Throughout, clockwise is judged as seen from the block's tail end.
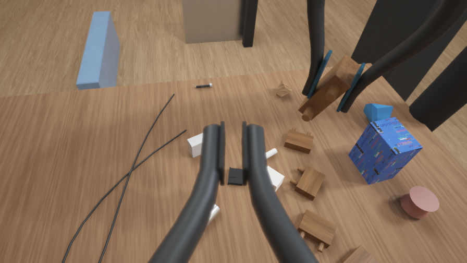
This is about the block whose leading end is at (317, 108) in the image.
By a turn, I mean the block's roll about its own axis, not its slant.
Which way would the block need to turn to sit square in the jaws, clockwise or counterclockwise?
Clockwise
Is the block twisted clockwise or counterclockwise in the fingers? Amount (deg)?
18° counterclockwise
